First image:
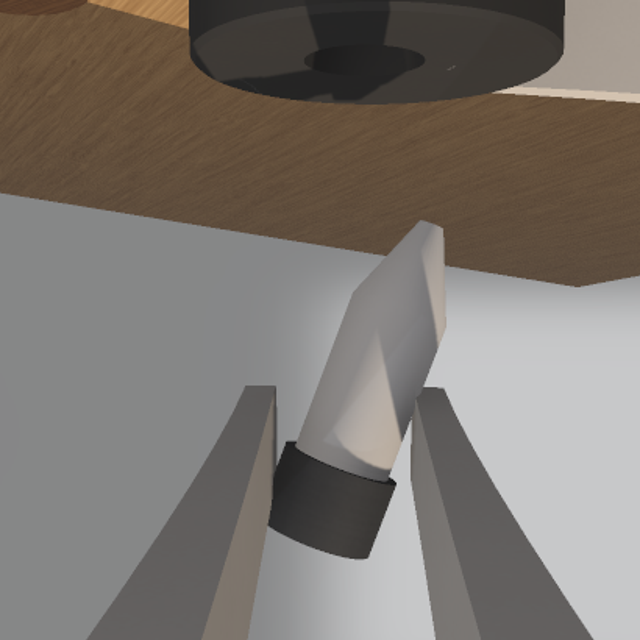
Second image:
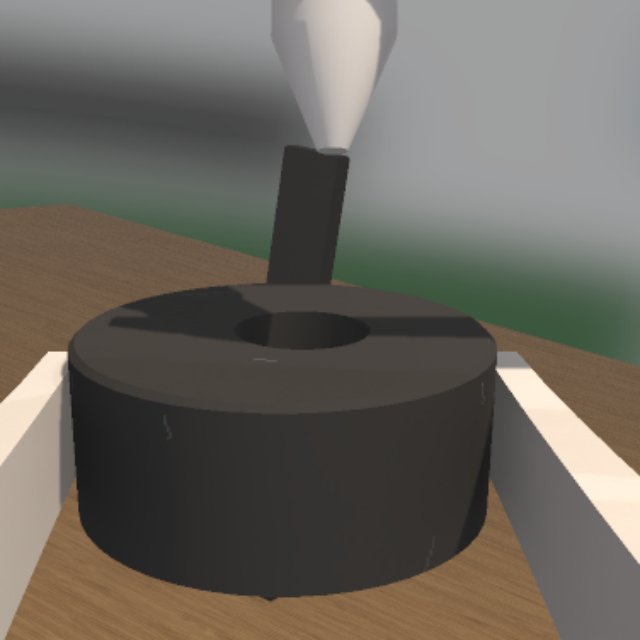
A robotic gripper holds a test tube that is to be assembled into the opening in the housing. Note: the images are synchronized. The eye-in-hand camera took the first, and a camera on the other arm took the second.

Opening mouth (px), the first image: [364, 61]
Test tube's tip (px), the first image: [431, 224]
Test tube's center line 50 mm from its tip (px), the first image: [321, 515]
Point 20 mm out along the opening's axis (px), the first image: [363, 186]
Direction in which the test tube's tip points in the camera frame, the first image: [0.35, -0.93, -0.07]
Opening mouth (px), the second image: [302, 329]
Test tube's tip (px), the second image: [332, 150]
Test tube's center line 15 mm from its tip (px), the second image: [333, 32]
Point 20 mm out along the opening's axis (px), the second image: [302, 189]
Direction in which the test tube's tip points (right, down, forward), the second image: [-0.01, 1.00, -0.01]
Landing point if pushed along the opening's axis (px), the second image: [330, 352]
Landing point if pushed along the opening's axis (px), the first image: [433, 54]
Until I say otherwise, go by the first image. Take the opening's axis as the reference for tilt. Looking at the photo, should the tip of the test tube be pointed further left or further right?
It should be pointed further left.
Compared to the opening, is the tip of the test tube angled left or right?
Right.
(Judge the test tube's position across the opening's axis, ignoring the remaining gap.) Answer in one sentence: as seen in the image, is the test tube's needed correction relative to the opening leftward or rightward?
Its needed correction is leftward.
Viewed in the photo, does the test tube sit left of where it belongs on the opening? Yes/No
No
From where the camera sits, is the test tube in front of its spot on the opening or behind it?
in front
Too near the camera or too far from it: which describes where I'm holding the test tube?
Too near the camera.
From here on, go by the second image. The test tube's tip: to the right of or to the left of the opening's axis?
Right
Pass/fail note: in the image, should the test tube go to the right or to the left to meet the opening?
To the left
